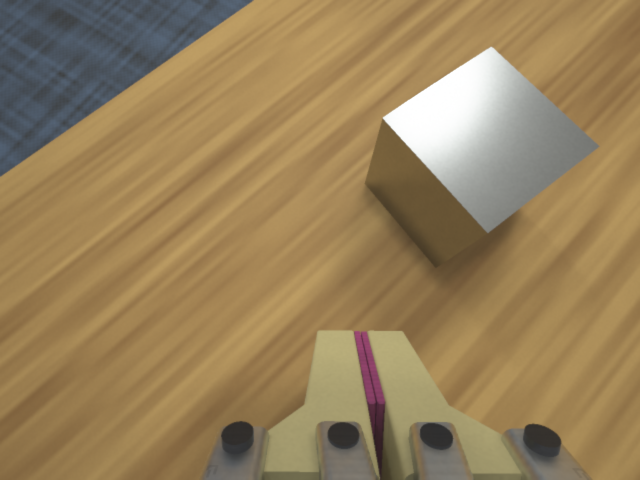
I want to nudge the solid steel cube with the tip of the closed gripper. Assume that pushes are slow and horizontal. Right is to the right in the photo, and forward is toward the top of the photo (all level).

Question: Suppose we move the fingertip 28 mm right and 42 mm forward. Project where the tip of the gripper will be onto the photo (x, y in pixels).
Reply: (451, 217)

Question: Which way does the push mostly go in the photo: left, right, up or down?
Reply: up

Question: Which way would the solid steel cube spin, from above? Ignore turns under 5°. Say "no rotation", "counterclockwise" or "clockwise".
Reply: counterclockwise

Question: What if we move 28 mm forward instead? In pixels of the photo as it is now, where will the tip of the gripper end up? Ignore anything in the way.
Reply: (355, 264)

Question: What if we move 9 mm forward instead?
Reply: (357, 335)

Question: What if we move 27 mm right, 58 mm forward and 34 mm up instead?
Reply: (494, 88)
